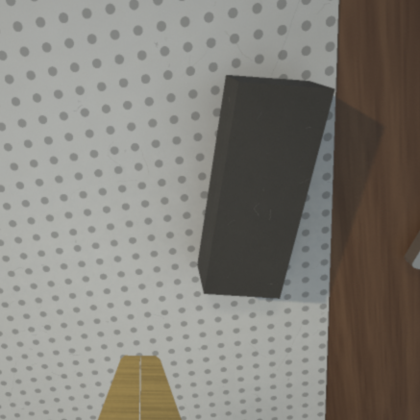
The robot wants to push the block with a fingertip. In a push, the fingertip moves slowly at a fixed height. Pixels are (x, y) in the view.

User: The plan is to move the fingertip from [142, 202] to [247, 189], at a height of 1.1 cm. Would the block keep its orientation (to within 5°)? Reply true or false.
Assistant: true

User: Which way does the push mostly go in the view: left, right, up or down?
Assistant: right
